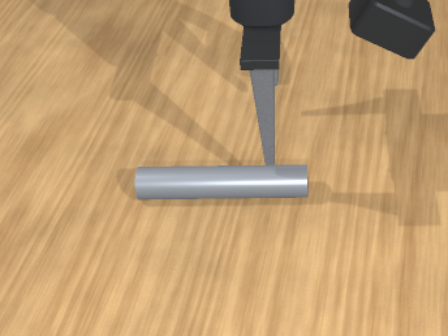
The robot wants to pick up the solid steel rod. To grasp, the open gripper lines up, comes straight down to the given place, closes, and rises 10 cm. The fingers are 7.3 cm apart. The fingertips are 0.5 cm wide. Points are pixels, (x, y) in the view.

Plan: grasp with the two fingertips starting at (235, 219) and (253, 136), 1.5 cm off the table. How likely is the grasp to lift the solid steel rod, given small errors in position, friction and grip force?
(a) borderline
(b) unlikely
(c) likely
a
